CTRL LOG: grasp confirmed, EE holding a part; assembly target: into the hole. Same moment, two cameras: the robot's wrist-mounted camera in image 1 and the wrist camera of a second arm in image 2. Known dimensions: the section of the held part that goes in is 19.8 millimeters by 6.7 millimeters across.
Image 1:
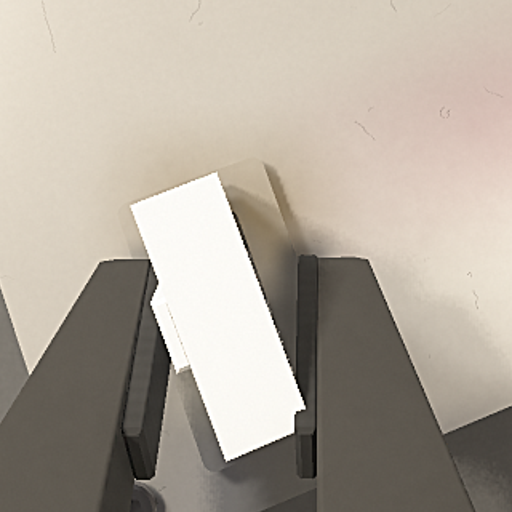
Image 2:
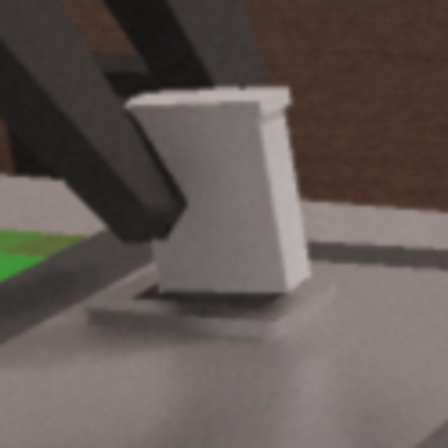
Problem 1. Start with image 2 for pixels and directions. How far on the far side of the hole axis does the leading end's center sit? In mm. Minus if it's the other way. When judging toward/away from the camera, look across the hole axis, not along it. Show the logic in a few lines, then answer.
Leading end at (235, 284), hole at (209, 295)
Gap along the axis ≈ 1.7 mm
Pushed straight in, it lands at (237, 297)
Its miss has a component of 5.5 px closer to the camera
Scale that way ≈ 2.26 px/mm
Offset = 5.5 / 2.26 = 2.4 mm
Answer: -2.4
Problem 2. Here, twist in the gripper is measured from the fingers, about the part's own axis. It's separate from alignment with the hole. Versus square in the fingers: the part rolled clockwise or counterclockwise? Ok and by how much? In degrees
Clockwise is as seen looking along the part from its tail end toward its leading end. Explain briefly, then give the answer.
Across its leading end, its midline runs from (172, 284) to (300, 285)
Square in the fingers, that would run from (189, 276) to (283, 293)
So it's rolled about 20° counterclockwise
Answer: 20 deg counterclockwise
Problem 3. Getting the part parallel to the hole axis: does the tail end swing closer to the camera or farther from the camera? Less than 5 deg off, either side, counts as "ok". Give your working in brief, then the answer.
Leading end at (235, 284)
20 mm back along its center line: (208, 134)
If it were straight, that would be at (215, 134)
The difference has a component of 1.3 px farther from the camera
At about 1.77 px/mm, that's 1.3 / 1.77 = 0.7 mm
Its tail end leans asin(0.7 / 20) = 2° that way, so its leading end points closer to the camera
Answer: ok
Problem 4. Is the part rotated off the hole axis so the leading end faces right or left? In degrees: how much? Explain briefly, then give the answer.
Leading end at (235, 284)
20 mm back along its center line: (208, 134)
If it were straight, that would be at (215, 134)
The difference has a component of 6.6 px left
At about 7.89 px/mm, that's 6.6 / 7.89 = 0.8 mm
Its tail end leans asin(0.8 / 20) = 2° that way, so its leading end points right
Answer: 2 deg right
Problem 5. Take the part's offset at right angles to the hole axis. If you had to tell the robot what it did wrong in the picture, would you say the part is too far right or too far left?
I'd say it's too far right.
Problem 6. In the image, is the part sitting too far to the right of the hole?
Yes
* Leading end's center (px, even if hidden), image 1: (220, 273)
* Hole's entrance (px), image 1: (234, 310)
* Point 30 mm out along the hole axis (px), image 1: (236, 357)
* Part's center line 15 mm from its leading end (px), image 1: (220, 296)
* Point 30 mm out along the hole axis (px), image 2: (177, 69)
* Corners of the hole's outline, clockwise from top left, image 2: (129, 298), (160, 281), (290, 291), (261, 309)
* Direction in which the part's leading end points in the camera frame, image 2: [0.12, 0.92, 0.38]
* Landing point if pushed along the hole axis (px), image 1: (220, 272)
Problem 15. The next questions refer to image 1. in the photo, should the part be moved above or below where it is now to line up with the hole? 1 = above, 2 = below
2
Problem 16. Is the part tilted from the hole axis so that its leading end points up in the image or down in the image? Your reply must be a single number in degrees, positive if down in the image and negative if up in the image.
-3
